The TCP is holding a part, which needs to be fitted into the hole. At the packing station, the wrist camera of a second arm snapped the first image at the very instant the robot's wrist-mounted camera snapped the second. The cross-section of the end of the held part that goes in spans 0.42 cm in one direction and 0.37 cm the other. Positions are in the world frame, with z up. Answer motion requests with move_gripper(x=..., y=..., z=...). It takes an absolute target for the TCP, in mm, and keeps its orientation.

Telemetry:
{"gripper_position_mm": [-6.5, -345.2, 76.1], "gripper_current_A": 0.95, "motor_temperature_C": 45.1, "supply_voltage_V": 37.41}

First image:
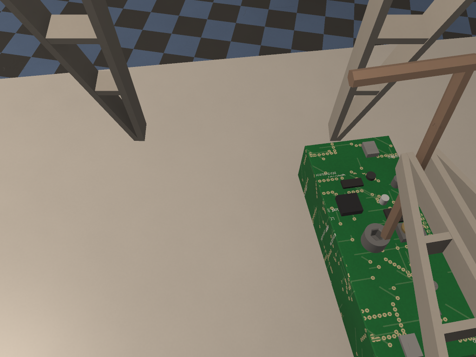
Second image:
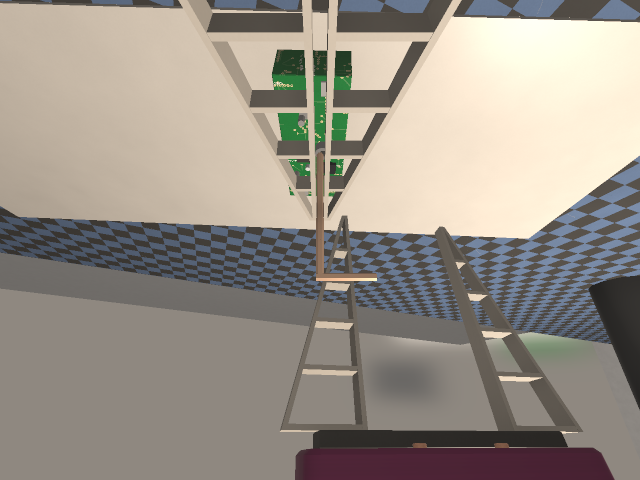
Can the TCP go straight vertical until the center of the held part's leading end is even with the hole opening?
move_gripper(x=-6.5, y=-345.2, z=73.5)
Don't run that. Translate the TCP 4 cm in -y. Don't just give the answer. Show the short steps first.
Now at [-6.5, -345.2, 76.1]
Move by [0.0, -40.0, 0.0]
x: -6.5 + 0.0 = -6.5
y: -345.2 - 40.0 = -385.2
z: 76.1 + 0.0 = 76.1
Final answer: move_gripper(x=-6.5, y=-385.2, z=76.1)
